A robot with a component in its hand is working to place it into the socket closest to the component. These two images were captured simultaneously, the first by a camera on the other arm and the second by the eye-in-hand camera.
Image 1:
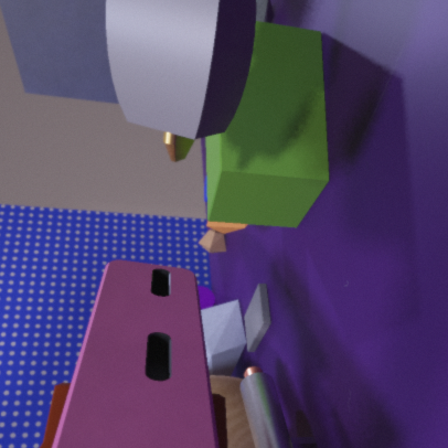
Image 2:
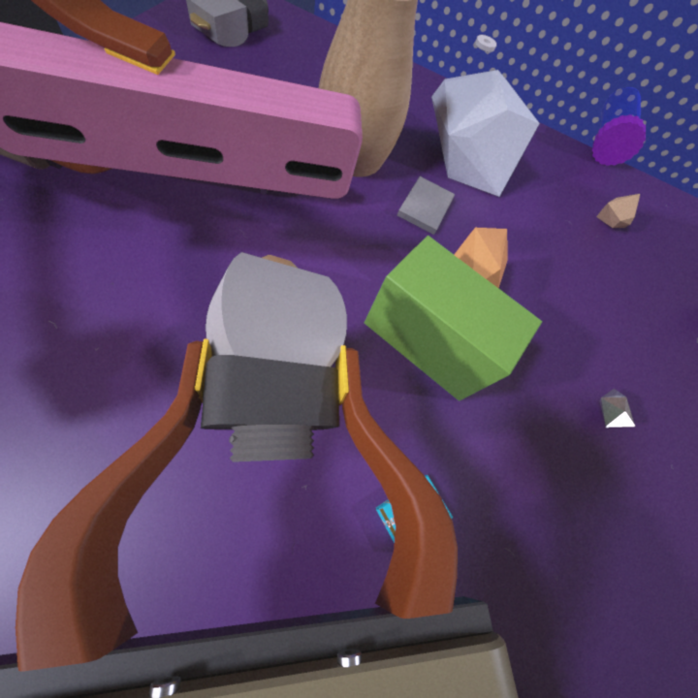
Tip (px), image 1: (178, 159)
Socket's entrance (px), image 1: (161, 281)
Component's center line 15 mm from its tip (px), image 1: (185, 90)
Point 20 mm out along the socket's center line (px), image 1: (166, 225)
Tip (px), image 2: (279, 258)
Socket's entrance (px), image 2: (314, 171)
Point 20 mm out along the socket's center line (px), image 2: (314, 211)
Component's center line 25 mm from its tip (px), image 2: (277, 323)
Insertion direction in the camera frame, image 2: [-0.03, -0.95, 0.32]
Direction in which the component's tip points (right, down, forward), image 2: [-0.04, -0.95, 0.31]
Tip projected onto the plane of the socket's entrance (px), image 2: (283, 169)
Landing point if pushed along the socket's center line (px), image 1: (164, 297)
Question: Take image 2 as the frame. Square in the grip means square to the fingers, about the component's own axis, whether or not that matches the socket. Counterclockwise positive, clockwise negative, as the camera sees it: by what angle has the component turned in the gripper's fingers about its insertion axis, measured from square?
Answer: -20°
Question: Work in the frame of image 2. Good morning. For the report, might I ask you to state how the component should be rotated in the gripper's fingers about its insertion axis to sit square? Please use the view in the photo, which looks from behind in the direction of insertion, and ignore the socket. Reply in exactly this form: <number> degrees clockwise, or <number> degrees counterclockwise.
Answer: 20 degrees counterclockwise
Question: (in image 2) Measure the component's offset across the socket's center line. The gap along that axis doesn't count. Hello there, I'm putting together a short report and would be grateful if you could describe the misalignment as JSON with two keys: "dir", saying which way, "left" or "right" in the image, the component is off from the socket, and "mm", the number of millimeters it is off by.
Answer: {"dir": "left", "mm": 12.3}
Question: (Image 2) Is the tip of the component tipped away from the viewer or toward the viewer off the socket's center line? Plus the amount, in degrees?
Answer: 1° toward
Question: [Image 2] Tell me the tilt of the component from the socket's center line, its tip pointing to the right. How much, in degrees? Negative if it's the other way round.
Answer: 0
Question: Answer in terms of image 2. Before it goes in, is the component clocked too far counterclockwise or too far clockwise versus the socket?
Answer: clockwise
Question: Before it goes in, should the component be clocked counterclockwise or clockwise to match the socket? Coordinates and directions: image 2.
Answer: counterclockwise
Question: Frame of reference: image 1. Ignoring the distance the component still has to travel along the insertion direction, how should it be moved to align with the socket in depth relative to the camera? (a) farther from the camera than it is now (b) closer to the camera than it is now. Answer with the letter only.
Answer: a
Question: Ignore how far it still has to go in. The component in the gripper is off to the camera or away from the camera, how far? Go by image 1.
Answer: To the camera, 12.2 mm.
